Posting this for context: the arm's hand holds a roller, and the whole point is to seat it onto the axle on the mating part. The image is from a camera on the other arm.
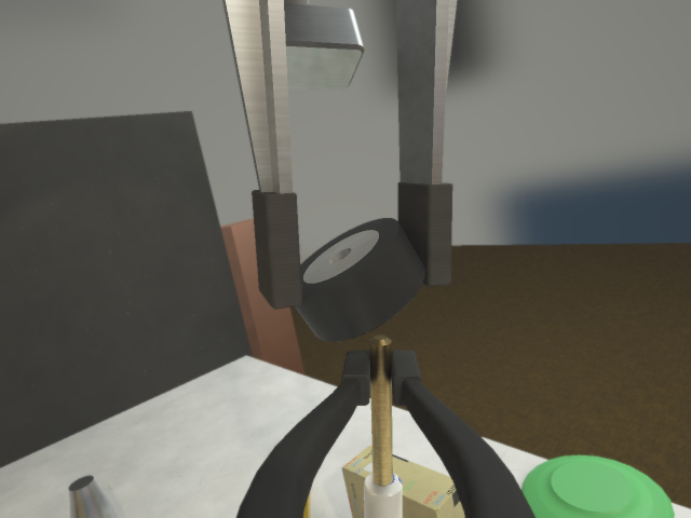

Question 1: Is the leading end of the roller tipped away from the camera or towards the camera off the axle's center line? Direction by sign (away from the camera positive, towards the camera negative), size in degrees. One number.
+11

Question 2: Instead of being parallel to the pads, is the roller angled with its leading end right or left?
right

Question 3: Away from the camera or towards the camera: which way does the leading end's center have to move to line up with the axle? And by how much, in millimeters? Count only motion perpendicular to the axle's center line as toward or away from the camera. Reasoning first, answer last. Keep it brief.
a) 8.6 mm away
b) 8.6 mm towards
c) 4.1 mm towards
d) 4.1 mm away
Leading end at [368, 298], axle at [380, 337]
Gap along the axis ≈ 11.7 mm
Pushed straight on, it lands at [369, 328]
Its miss has a component of 8.7 px away from the camera
Scale that way ≈ 1.01 px/mm
Offset = 8.7 / 1.01 = 8.6 mm
So: b

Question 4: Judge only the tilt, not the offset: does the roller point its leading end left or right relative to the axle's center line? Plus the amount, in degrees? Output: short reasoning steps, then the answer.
Leading end at [368, 298]
20 mm back along its center line: [340, 255]
If it were straight, that would be at [367, 246]
The difference has a component of 26.6 px left
At about 2.78 px/mm, that's 26.6 / 2.78 = 9.6 mm
Its rear end leans asin(9.6 / 20) = 29° that way, so its leading end points right
So: 29° right

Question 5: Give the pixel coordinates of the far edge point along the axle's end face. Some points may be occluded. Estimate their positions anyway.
[380, 334]
